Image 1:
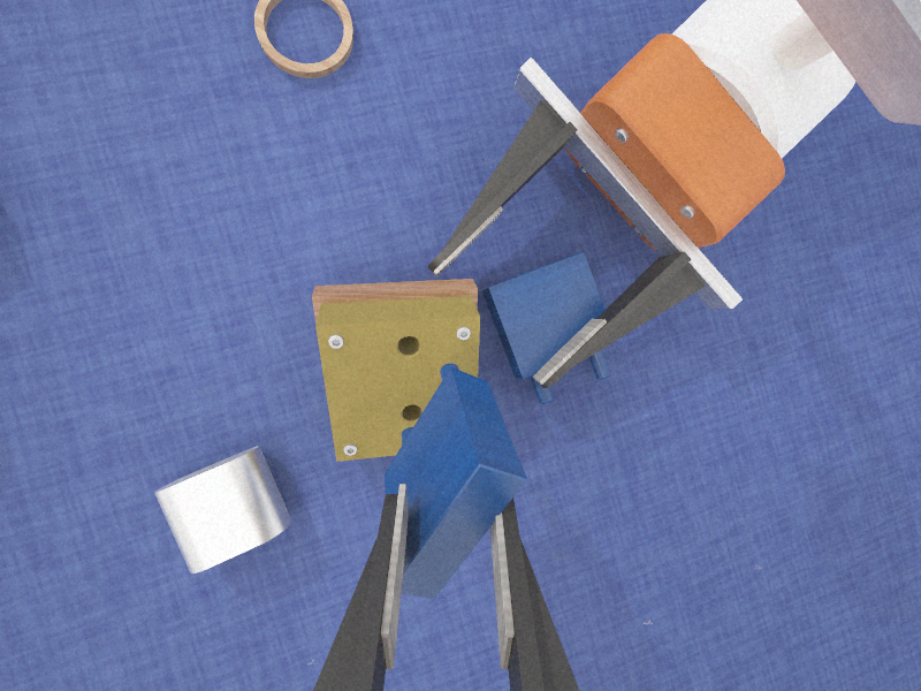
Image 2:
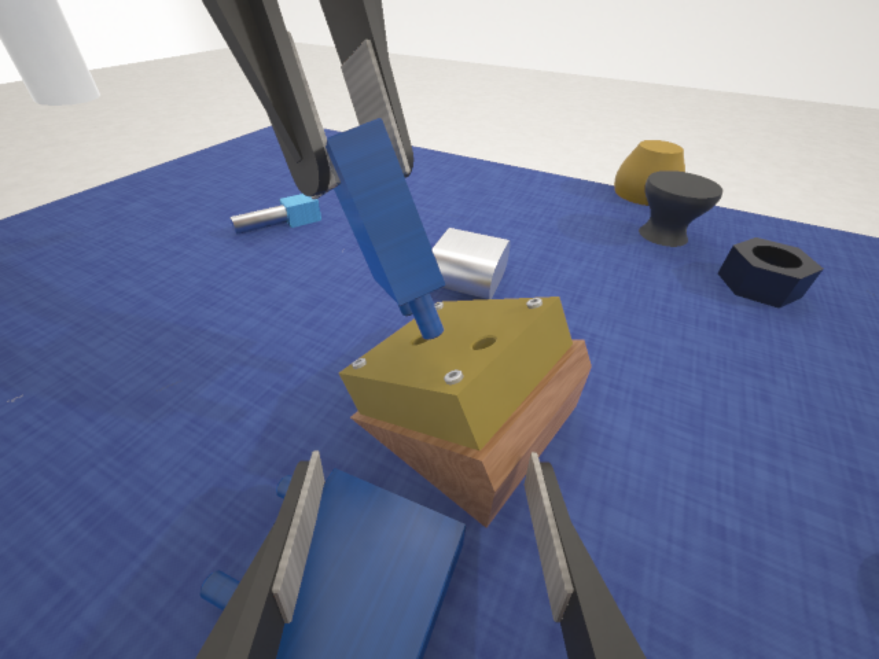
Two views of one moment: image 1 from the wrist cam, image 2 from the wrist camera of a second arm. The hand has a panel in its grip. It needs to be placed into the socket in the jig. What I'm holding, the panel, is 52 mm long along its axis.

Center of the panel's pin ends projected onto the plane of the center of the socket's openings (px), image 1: [426, 387]
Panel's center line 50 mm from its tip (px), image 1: [453, 530]
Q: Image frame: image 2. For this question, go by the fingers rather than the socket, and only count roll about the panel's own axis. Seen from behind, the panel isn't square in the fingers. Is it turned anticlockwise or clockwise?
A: clockwise
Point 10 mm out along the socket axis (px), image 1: [413, 398]
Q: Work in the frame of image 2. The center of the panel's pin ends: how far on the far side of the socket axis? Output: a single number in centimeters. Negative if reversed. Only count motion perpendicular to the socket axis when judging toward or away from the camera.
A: -0.1
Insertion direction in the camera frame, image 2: [0.36, 0.87, 0.34]
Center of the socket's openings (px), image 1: [410, 381]
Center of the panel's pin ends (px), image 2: [421, 322]
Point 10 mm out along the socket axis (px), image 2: [438, 311]
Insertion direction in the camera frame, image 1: [-0.17, -0.48, 0.86]
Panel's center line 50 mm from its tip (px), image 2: [349, 152]
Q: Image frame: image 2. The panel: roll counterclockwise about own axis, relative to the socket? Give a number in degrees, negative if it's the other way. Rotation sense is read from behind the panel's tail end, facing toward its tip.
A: -29
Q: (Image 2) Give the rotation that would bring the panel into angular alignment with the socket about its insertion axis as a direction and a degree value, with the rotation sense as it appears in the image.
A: anticlockwise 29 deg
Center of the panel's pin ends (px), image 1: [429, 402]
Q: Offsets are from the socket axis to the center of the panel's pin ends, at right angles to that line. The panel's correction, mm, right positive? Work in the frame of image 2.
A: 6 mm
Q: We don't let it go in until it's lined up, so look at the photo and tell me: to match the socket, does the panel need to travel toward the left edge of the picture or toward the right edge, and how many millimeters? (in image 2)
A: Toward the right edge, 6 mm
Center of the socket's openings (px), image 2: [449, 340]
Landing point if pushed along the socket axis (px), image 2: [432, 349]
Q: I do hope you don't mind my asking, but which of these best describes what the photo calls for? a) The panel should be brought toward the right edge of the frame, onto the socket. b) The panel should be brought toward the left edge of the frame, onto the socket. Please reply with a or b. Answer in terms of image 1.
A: b
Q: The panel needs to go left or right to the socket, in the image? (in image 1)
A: Left
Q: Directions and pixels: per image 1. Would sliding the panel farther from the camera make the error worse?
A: Yes
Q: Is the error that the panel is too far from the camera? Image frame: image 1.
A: Yes
